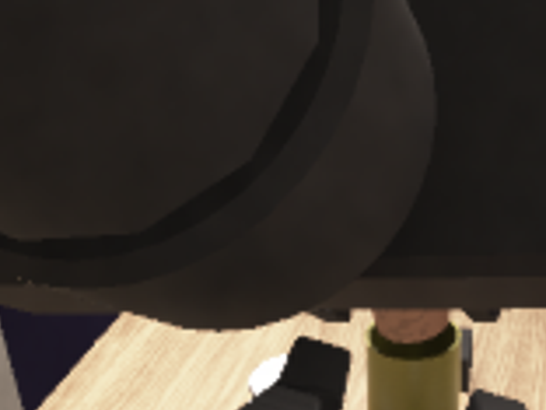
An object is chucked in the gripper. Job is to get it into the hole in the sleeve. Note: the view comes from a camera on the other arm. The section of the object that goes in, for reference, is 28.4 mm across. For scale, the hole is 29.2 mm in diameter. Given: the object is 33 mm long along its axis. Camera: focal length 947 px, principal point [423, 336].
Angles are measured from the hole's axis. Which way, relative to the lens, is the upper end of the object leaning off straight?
Toward the lens
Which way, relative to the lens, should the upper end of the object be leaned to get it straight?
Away from the lens
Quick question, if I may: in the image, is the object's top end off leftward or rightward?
It is off 7° leftward.
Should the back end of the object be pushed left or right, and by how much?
Right, 7°
